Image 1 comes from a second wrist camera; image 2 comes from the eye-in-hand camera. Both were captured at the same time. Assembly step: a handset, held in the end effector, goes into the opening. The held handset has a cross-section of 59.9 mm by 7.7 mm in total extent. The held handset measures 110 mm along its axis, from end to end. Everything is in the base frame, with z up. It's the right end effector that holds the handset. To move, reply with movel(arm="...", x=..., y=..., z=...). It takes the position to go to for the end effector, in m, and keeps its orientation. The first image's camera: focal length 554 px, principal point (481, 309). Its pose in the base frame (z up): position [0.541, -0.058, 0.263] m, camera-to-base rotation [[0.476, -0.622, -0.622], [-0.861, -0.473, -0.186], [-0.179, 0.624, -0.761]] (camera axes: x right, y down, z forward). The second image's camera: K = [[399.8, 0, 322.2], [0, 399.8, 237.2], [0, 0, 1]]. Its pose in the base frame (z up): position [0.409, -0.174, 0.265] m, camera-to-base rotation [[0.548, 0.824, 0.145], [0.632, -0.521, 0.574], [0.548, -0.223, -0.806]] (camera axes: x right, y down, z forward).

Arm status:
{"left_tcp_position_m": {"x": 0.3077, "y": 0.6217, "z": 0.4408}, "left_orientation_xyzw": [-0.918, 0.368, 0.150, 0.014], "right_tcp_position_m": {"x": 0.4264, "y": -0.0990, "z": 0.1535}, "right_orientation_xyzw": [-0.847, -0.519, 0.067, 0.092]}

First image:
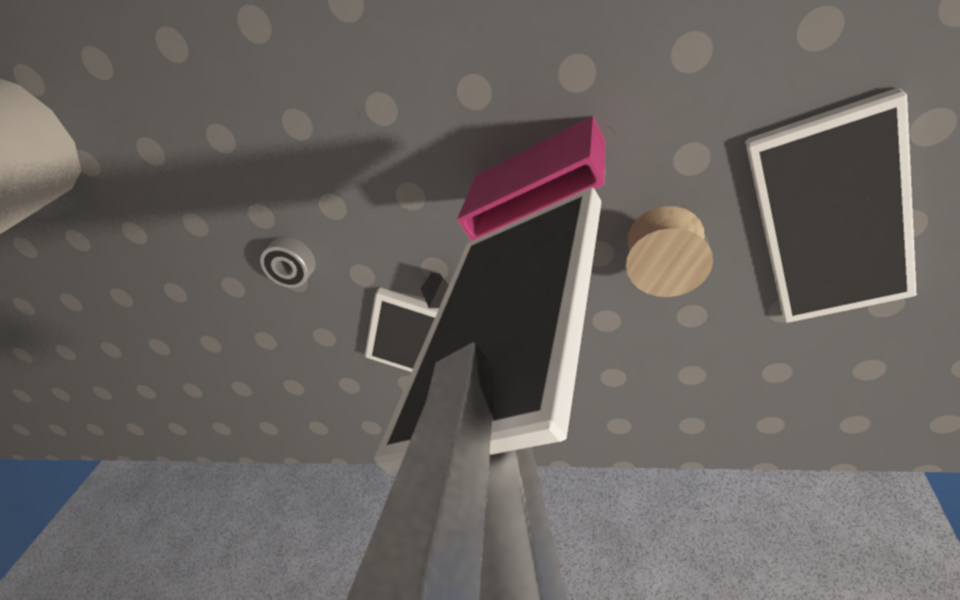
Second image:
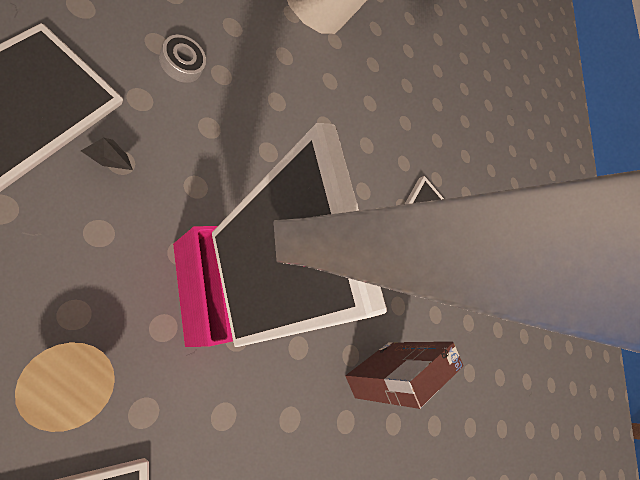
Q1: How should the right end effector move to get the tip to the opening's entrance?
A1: movel(arm="right", x=0.4220, y=-0.0971, z=0.1319)
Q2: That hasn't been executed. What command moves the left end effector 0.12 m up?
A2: movel(arm="left", x=0.3077, y=0.6217, z=0.5608)
